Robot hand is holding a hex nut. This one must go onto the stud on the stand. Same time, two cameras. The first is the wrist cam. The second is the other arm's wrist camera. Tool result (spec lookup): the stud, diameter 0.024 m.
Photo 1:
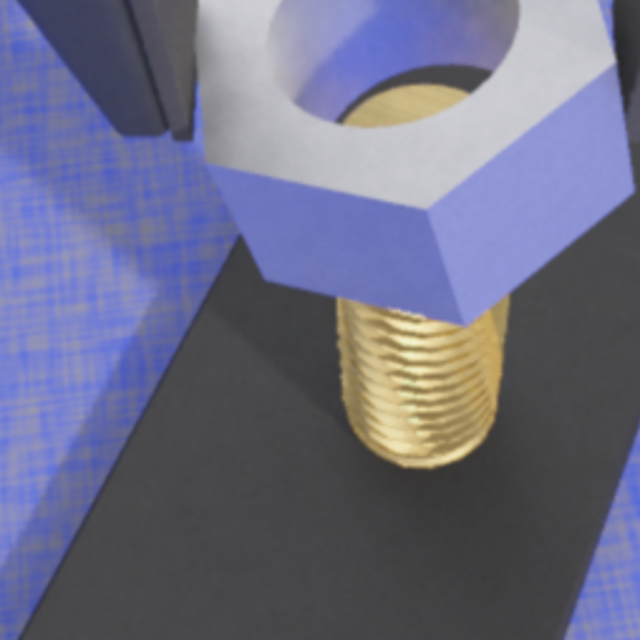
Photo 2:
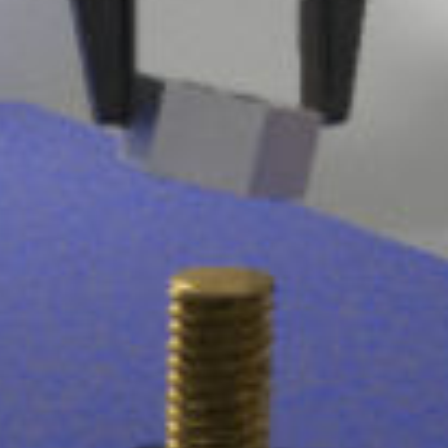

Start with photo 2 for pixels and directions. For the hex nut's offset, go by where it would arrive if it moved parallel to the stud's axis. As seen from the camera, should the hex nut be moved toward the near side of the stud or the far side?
near
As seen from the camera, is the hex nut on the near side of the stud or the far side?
far
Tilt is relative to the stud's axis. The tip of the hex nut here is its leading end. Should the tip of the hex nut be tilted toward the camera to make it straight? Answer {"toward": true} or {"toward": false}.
{"toward": false}
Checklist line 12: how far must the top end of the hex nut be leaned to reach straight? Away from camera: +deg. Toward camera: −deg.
-2°
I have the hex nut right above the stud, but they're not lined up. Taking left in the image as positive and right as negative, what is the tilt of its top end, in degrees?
-11°
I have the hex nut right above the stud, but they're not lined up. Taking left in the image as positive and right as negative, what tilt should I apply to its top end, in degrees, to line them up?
11°
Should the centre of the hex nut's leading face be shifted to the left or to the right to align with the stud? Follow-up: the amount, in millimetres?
3.7 mm right
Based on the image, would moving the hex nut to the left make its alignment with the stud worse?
Yes
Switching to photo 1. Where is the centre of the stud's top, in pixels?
[424, 155]
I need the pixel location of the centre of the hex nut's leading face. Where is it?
[431, 154]
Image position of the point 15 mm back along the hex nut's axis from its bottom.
[402, 61]
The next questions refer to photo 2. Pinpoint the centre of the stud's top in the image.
[223, 277]
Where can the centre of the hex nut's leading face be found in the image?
[209, 179]
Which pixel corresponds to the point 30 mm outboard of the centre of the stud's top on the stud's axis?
[227, 142]
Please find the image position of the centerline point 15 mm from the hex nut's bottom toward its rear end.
[224, 115]
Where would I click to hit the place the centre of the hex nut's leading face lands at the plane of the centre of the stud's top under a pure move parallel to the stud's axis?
[207, 262]
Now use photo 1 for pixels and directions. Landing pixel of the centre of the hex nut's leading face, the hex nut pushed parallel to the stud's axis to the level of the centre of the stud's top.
[429, 256]
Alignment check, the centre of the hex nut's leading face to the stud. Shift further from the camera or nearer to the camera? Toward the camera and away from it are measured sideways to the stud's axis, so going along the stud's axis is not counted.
Further
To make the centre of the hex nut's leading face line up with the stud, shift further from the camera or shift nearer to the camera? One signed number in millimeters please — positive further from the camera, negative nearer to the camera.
14.7
